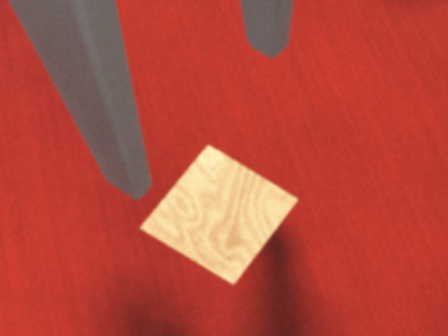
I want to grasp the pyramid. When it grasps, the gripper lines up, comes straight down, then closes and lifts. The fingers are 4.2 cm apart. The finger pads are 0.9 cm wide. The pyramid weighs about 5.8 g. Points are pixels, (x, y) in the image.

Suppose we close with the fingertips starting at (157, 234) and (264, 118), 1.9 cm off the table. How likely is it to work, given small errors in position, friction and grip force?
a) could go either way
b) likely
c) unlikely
b
